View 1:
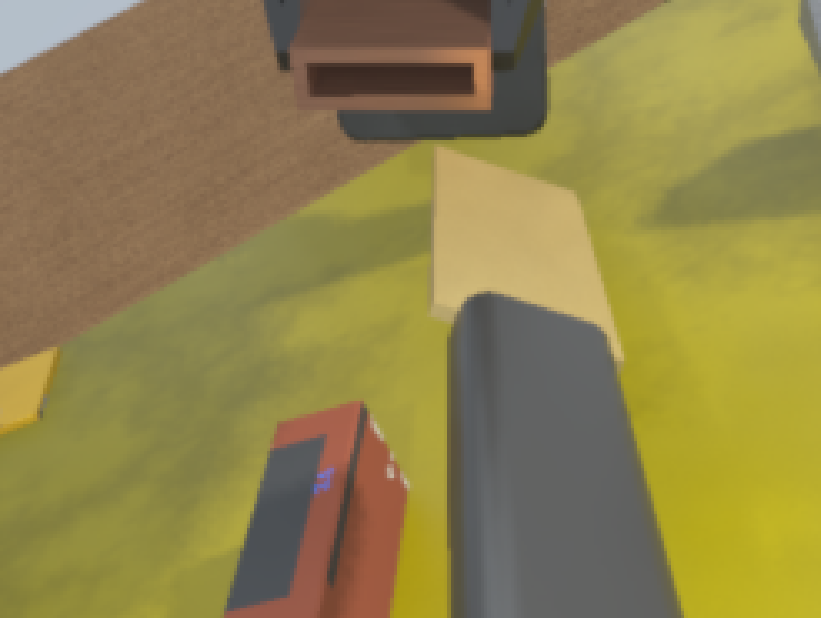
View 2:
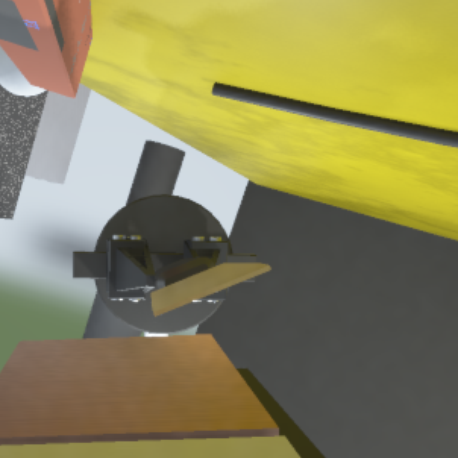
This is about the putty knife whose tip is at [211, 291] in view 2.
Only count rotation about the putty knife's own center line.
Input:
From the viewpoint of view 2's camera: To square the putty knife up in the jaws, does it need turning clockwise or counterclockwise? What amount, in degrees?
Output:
clockwise, 23 degrees
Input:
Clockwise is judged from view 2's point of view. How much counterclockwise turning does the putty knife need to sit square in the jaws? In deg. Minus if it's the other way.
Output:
-23
